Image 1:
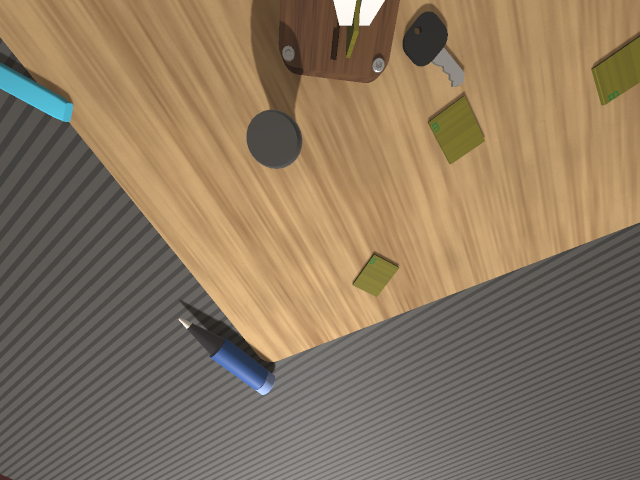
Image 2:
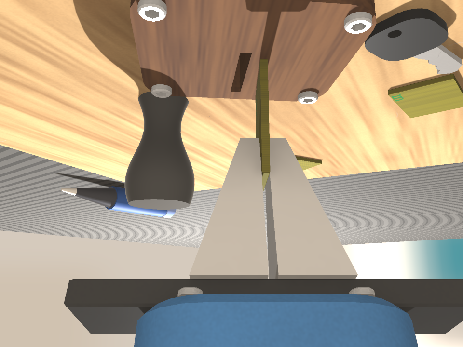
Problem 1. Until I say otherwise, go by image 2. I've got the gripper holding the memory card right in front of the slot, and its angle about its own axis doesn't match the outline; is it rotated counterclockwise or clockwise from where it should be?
It's rotated 6° counterclockwise from where it should be.

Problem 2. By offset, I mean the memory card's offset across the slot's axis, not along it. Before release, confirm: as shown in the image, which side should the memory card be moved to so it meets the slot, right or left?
Left

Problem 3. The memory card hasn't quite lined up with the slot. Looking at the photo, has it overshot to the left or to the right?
It has overshot to the right.

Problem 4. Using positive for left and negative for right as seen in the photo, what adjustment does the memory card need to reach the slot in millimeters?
+6 mm
